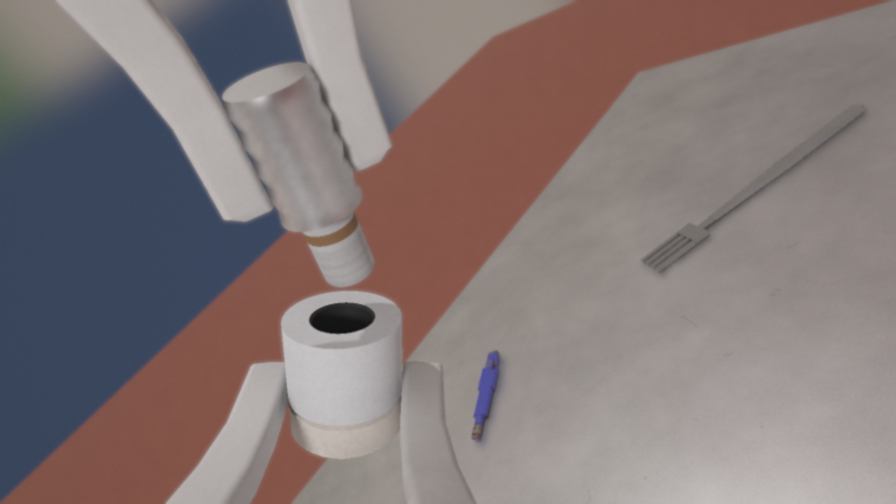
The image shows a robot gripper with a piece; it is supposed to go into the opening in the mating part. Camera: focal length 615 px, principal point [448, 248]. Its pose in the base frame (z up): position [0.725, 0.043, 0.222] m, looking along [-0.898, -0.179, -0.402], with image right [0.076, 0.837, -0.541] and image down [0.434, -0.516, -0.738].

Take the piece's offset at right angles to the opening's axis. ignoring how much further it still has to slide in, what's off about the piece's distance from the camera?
it's too far
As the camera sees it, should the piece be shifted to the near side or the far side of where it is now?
the near side
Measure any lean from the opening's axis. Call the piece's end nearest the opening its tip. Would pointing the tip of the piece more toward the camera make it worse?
No
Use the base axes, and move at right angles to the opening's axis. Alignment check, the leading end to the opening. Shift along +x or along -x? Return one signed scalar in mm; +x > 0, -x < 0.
4.8
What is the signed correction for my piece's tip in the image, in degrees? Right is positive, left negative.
-18°
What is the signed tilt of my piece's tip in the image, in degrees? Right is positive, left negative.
18°
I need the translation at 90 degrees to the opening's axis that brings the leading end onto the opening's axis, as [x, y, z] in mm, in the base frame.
[4.8, -1.0, 1.0]
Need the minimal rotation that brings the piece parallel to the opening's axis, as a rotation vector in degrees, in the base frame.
[-17, -11, 6]
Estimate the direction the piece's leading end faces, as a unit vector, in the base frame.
[-0.15, -0.30, -0.94]
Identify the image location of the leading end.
[350, 270]
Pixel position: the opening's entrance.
[342, 317]
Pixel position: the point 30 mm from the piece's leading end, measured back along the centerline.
[285, 125]
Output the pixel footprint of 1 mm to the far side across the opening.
2.7
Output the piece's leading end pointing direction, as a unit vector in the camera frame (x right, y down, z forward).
[0.25, 0.78, 0.57]
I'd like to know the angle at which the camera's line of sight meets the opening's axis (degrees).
61 degrees
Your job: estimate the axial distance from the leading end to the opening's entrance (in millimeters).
7.1 mm
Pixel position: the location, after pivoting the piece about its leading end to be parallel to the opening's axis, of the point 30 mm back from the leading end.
[343, 106]
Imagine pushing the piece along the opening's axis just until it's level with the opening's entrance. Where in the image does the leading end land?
[351, 304]
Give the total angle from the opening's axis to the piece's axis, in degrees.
21 degrees
